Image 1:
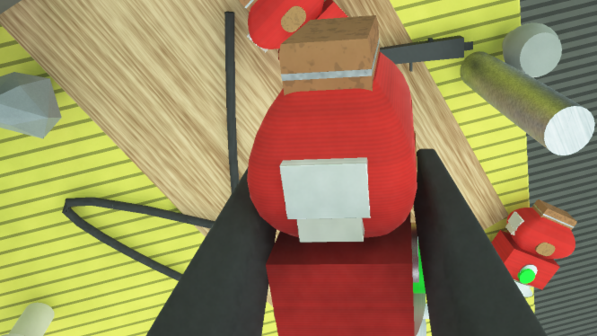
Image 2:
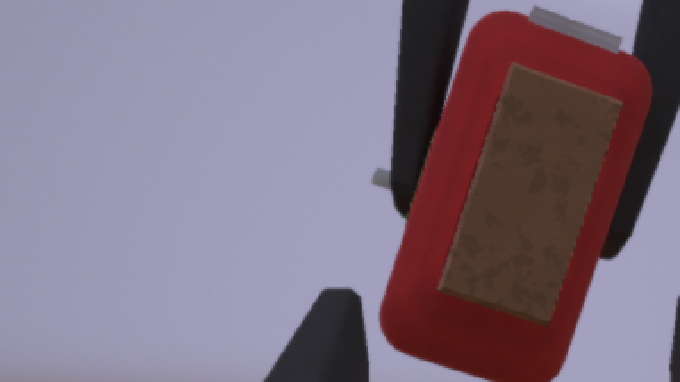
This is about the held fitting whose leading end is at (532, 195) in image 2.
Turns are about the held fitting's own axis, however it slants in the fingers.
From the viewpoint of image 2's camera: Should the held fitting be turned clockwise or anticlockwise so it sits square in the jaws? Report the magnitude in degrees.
6° anticlockwise
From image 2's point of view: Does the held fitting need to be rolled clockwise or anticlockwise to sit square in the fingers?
anticlockwise
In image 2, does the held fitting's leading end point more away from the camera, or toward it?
toward
